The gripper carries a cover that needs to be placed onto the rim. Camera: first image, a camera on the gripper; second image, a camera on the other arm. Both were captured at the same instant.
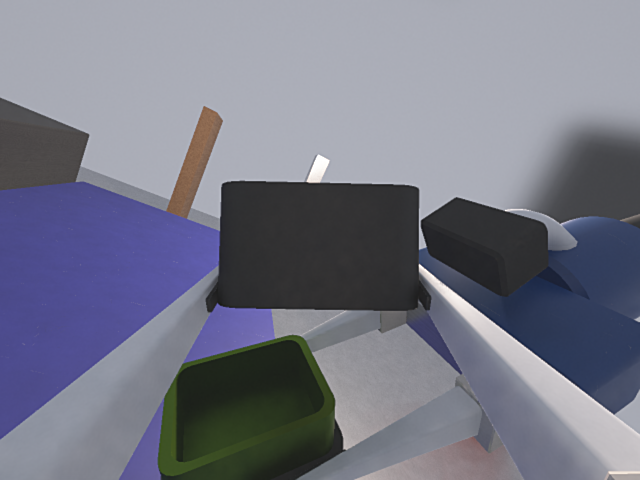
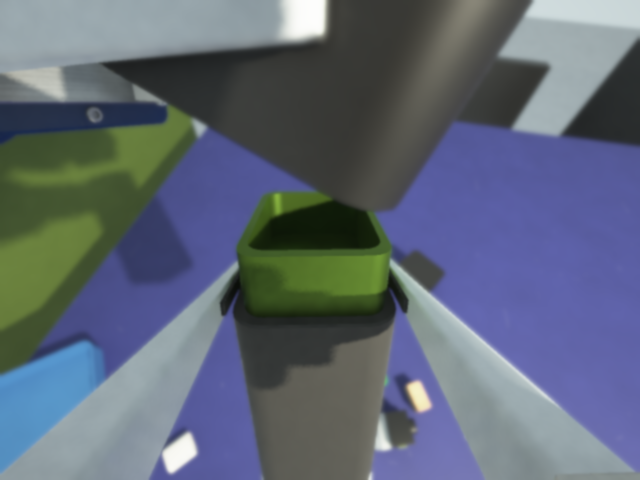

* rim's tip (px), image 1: [247, 387]
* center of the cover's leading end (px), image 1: [317, 296]
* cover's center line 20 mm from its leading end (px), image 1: [319, 238]
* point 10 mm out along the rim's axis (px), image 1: [245, 366]
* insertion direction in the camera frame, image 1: [-0.01, 0.93, 0.38]
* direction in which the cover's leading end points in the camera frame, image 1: [-0.02, 1.00, -0.04]
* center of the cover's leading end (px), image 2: [310, 112]
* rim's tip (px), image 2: [313, 215]
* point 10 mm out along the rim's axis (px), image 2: [313, 185]
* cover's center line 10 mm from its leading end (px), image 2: [330, 56]
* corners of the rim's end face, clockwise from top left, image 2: [264, 191], [362, 190], [397, 255], [230, 257]
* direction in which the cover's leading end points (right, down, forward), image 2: [-0.38, 0.74, 0.55]
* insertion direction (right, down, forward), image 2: [0.00, 0.89, 0.45]
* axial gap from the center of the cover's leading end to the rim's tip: 31.9 mm
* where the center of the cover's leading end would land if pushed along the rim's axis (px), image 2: [312, 255]
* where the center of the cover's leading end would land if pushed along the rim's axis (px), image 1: [317, 366]
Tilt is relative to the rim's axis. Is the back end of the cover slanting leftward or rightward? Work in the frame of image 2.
It slants rightward.
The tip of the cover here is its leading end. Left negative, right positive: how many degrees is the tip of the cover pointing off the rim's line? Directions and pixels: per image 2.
-22°
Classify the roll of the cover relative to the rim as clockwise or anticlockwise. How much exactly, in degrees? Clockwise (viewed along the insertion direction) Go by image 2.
clockwise, 22 degrees
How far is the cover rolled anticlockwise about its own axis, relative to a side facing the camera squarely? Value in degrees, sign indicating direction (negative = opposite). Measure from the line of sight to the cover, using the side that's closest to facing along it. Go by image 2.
-19
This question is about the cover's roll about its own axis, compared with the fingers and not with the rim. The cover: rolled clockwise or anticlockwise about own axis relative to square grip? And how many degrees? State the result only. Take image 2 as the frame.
anticlockwise, 1 degree
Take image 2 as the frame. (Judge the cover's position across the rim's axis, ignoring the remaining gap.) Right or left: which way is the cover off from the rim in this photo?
It's off to the left.
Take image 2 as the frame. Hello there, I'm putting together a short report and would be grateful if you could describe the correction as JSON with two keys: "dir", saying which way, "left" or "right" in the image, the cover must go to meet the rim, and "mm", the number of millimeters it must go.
{"dir": "right", "mm": 0.6}
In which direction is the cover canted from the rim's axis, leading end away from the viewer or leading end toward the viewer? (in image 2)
away
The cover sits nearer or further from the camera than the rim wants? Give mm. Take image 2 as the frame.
Nearer, 26.3 mm.
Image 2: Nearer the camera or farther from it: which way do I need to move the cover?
Farther from it.
